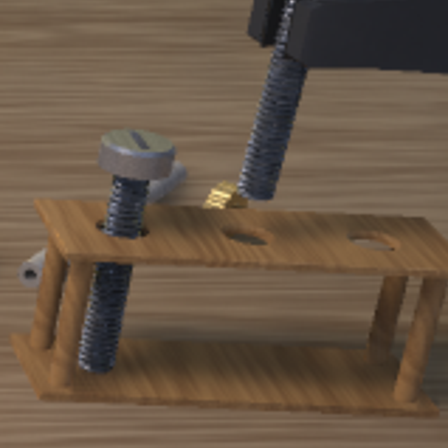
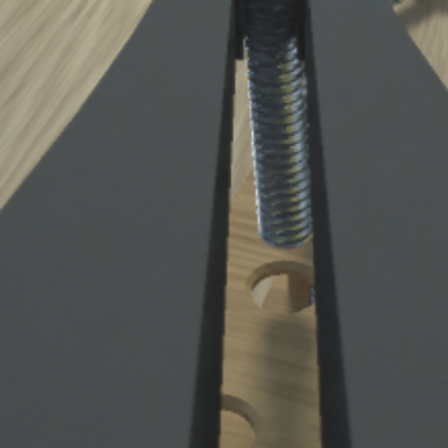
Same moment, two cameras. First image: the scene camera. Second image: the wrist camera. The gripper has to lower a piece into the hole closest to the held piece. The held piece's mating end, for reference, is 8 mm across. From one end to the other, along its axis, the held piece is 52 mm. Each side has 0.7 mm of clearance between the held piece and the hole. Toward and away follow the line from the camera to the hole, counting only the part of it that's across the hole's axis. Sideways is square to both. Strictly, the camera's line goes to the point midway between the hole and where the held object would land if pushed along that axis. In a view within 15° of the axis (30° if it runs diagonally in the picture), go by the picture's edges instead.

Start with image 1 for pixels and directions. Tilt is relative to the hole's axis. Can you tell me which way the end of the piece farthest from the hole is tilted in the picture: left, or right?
Right

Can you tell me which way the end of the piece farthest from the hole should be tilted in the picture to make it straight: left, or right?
Left

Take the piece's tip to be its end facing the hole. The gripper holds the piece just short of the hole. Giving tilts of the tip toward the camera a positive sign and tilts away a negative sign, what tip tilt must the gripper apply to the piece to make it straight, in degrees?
+3°

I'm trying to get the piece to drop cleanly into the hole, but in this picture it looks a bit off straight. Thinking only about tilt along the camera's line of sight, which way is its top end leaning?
Toward the camera

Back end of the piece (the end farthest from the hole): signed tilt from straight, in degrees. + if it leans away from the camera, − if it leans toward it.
-3°
